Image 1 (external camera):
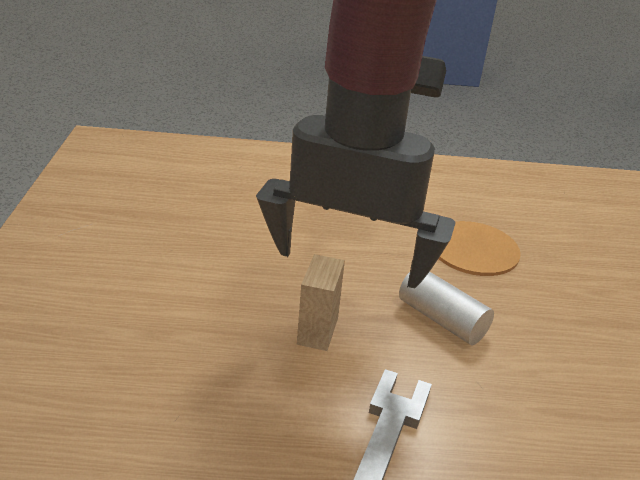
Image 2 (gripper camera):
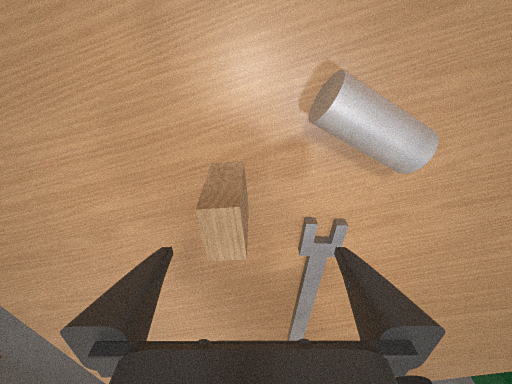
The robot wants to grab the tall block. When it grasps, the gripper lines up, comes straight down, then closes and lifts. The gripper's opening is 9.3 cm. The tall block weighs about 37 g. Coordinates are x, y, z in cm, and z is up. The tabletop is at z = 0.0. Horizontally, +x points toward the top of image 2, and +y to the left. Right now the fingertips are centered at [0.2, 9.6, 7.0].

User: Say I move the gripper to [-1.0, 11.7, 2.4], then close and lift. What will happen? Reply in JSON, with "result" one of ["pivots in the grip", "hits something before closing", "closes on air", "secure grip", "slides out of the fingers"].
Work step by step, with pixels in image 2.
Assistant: Open fingertips: [165, 218] and [288, 218]
Their height above the table: 2.4 cm
Way in: clear.
The fingers overlap it by 3.6 cm from their tips.
Width at the pads: 2.4 cm
Once gripped, the pads press on it head-on.
Weight: about 37 g
Center of mass: [227, 207], 1.5 cm horizontally from the middle of where it's gripped
The pads can hold that.
Answer: {"result": "secure grip"}
